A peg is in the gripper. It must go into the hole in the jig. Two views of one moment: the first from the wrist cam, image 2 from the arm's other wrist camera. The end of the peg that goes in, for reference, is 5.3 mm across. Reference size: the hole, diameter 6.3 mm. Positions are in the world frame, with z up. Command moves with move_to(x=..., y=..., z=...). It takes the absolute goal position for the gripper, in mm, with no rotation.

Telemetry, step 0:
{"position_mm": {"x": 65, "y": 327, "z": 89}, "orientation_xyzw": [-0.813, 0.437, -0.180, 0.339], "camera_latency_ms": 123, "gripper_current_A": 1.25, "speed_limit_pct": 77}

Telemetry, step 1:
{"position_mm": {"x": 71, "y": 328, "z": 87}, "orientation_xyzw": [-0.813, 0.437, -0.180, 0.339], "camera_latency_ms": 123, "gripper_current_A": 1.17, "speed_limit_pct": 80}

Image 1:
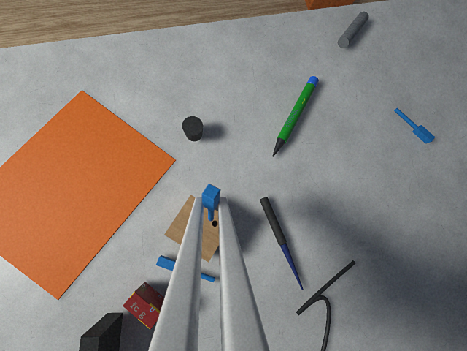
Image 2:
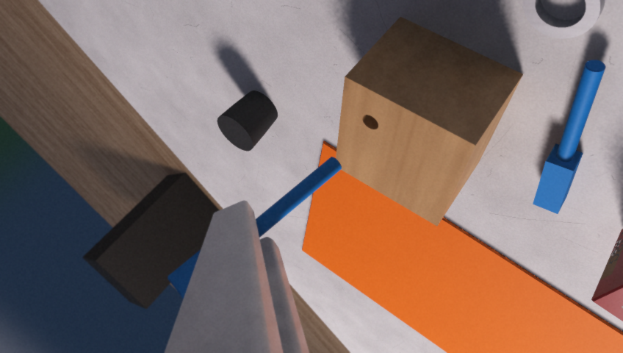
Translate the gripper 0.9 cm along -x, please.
move_to(x=62, y=328, z=87)

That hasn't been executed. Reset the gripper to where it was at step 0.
move_to(x=65, y=327, z=89)

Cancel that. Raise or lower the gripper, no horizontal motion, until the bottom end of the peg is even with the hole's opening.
move_to(x=71, y=328, z=70)
